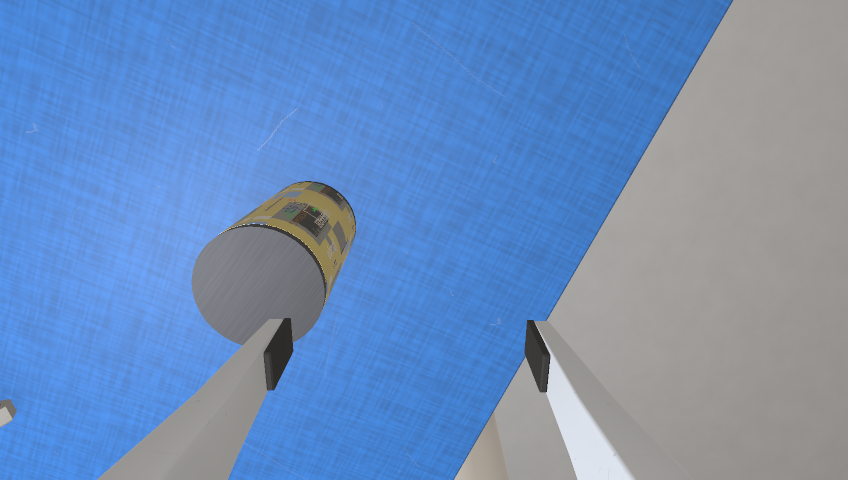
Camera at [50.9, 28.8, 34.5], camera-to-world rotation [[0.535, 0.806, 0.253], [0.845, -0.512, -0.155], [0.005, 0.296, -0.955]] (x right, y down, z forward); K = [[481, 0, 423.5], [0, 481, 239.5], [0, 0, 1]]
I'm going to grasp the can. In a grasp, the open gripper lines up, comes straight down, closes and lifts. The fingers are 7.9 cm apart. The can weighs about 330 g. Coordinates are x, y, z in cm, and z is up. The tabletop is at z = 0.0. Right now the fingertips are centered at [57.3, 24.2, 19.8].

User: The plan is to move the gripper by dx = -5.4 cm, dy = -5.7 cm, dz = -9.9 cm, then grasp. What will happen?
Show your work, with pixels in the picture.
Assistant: Open fingertips: [191, 218] and [342, 219]
Their height above the table: 10.0 cm
Way in: clear.
The fingers overlap it by 2.2 cm from their tips.
They only catch its edge, so the first finger pushes it aside.
Answer: A finger catches its edge, and pushes it aside.

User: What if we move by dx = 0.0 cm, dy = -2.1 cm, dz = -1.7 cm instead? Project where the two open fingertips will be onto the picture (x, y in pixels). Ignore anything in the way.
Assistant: [259, 339] and [467, 340]

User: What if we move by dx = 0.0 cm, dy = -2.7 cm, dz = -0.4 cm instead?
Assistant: [235, 365] and [457, 366]

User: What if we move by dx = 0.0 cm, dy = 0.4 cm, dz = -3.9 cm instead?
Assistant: [323, 285] and [513, 286]

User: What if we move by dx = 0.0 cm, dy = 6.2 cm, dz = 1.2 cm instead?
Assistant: [451, 252] and [717, 254]

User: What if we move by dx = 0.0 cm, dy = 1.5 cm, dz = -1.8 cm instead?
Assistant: [337, 291] and [551, 293]

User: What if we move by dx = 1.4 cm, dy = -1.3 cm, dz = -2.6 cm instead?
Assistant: [304, 346] and [500, 347]

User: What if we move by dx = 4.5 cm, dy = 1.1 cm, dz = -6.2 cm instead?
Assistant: [400, 332] and [564, 333]
